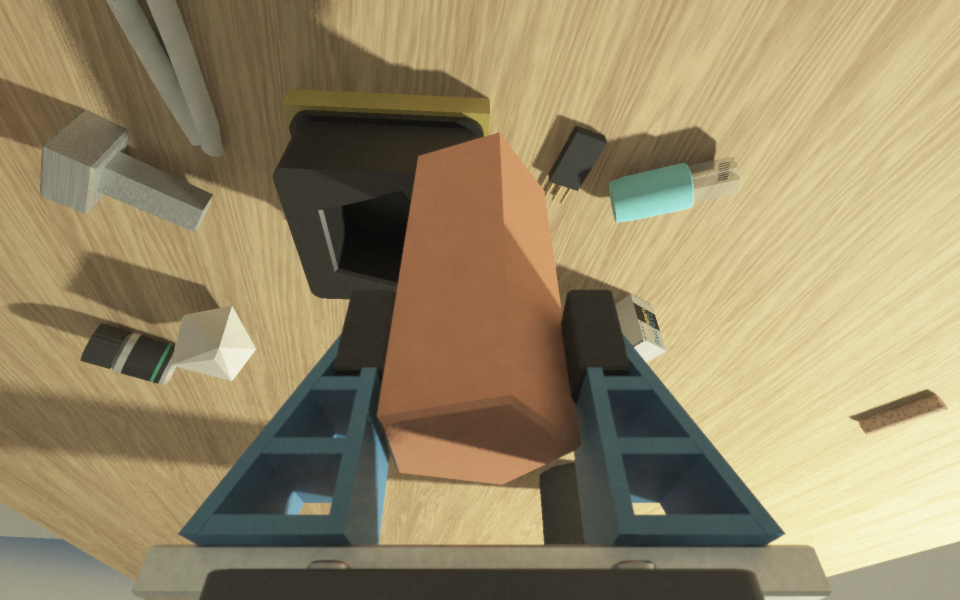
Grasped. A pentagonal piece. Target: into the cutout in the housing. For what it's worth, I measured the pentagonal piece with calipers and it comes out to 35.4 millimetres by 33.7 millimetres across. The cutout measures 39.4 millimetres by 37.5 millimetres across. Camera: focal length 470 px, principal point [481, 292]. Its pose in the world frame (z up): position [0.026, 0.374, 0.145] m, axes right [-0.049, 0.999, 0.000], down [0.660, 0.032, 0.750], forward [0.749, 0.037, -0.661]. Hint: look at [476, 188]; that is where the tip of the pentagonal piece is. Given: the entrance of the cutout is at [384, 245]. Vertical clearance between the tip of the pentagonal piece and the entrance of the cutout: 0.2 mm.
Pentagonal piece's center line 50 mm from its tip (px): [475, 335]
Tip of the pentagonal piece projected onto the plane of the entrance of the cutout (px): [476, 188]
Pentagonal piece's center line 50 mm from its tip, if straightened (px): [475, 335]
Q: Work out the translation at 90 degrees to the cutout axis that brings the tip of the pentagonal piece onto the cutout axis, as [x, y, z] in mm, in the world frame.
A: [22.7, -27.8, 0.0]
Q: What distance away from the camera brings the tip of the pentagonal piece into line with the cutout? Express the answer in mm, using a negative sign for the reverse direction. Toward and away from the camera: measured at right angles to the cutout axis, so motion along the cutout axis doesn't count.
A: 26
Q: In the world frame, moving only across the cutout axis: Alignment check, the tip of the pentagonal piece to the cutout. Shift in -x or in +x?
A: +x
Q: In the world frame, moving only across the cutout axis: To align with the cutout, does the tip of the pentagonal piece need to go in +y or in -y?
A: -y
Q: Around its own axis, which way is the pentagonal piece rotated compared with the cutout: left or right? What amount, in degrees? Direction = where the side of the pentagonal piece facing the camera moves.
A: Left, 3 degrees
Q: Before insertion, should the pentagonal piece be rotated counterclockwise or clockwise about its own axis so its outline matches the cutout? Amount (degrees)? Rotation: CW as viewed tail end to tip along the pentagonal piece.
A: Clockwise, 3 degrees
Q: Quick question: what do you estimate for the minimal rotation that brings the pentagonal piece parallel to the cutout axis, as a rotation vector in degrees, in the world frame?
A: [0, 0, 0]
